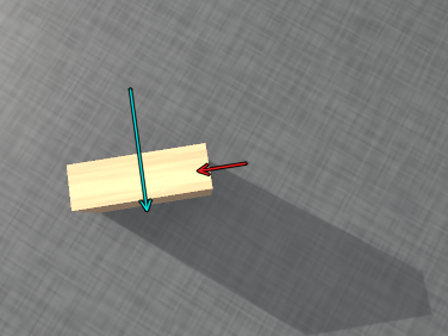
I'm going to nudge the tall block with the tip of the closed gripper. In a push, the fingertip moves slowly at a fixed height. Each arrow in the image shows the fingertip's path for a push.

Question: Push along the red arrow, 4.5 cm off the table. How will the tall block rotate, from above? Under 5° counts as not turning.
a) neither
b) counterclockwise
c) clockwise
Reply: a
